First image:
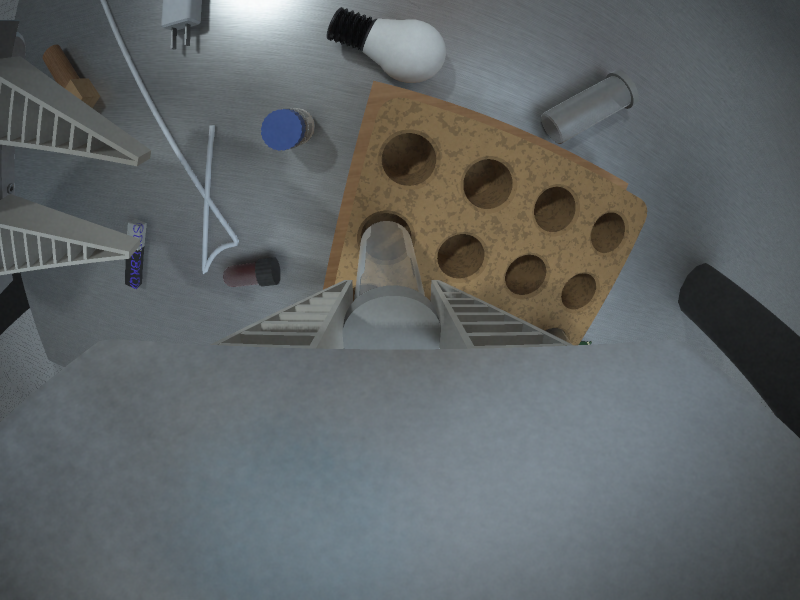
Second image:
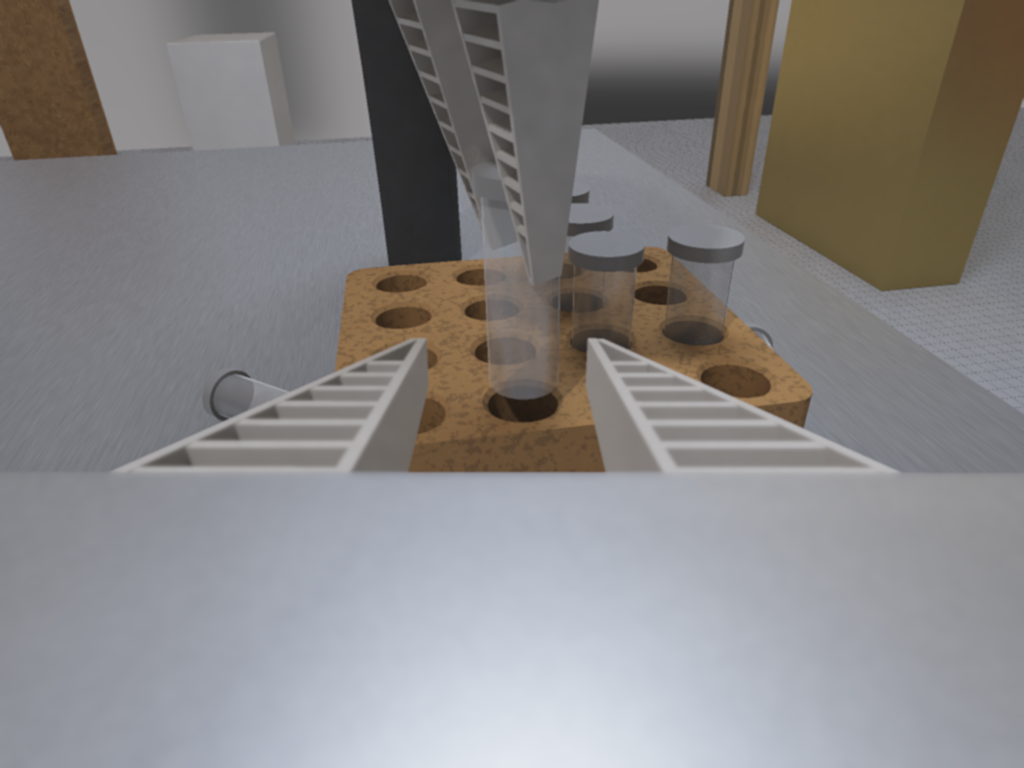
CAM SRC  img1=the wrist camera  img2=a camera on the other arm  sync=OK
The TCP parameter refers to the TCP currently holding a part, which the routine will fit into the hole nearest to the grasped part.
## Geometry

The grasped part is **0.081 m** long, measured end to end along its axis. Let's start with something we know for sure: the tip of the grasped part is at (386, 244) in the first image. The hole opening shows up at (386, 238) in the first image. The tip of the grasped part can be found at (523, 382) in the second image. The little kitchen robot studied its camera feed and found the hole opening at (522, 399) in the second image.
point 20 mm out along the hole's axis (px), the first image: (386, 252)
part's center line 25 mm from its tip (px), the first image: (387, 264)
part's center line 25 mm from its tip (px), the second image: (523, 324)
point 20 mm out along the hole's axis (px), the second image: (522, 355)
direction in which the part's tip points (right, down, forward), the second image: [0.02, 0.86, 0.51]
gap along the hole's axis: 8 mm
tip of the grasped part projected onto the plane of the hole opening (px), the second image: (524, 399)
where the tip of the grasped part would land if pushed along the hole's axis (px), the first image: (385, 239)
